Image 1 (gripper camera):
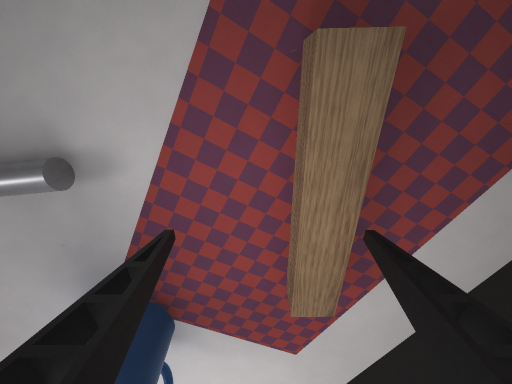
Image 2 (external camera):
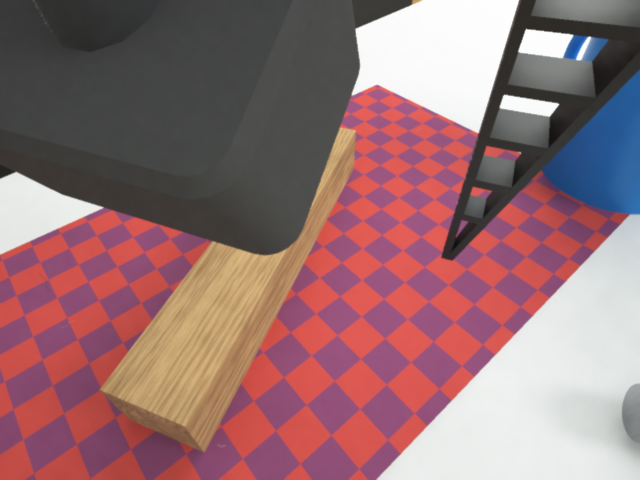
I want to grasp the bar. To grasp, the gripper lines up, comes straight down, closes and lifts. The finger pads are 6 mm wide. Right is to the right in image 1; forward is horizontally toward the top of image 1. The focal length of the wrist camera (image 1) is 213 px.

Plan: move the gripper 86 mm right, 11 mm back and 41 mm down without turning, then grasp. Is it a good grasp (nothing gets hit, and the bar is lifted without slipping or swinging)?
No

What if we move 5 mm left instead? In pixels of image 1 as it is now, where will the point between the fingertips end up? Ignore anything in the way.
[259, 234]

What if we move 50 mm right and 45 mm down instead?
[335, 194]

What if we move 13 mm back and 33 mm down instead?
[266, 219]

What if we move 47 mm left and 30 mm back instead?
[190, 273]

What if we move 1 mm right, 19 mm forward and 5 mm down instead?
[272, 197]

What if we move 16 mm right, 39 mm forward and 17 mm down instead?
[300, 153]

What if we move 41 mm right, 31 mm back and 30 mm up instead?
[357, 326]
